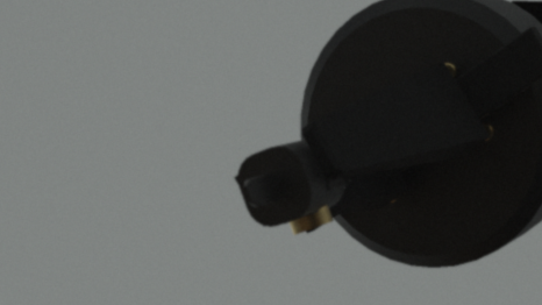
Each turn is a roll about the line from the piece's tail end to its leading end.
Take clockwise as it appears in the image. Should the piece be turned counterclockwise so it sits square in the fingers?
Yes
